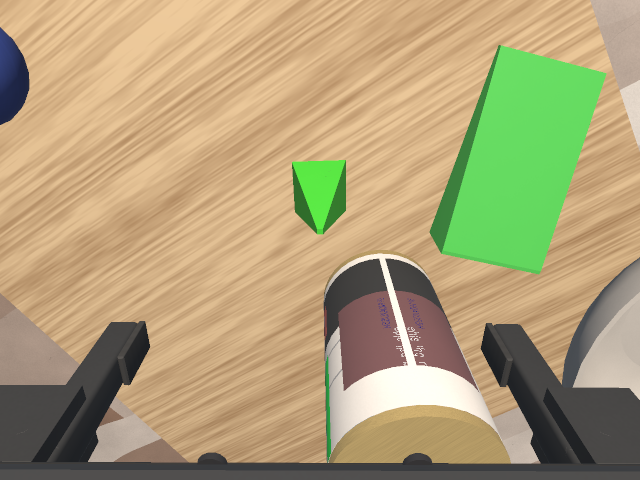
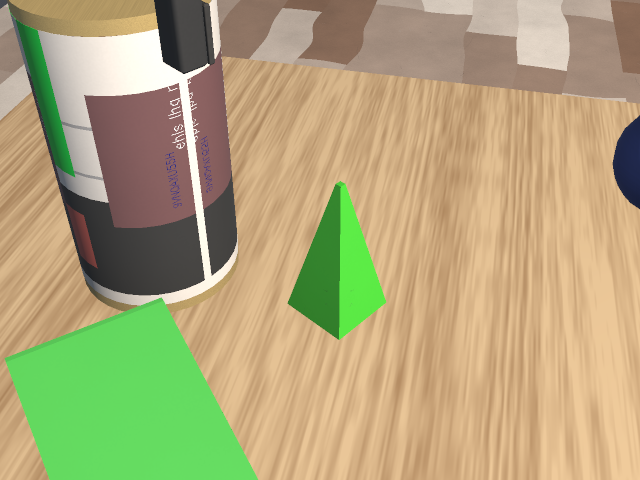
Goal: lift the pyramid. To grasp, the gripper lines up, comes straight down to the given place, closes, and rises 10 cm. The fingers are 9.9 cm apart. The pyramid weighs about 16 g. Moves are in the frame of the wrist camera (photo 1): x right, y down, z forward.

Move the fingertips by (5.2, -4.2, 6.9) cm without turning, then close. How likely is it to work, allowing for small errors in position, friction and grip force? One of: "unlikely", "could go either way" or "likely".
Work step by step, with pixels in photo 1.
Open fingertips: (322, 207) and (541, 209)
Their height above the table: 4.2 cm
Way in: a finger hits the pyramid at (319, 232).
Answer: unlikely
